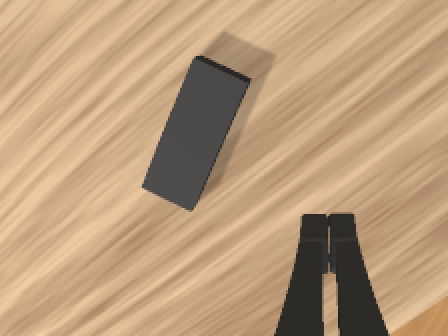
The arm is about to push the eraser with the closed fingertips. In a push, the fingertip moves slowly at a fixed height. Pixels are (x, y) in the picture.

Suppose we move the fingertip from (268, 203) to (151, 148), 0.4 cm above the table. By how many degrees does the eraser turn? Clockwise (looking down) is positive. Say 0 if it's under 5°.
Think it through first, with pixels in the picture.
In the picture, it goes mostly left.
The center of mass is at (195, 133).
The push's line passes below the center of mass.
Pushing left, below the center of mass, turns it clockwise.
Answer: 51
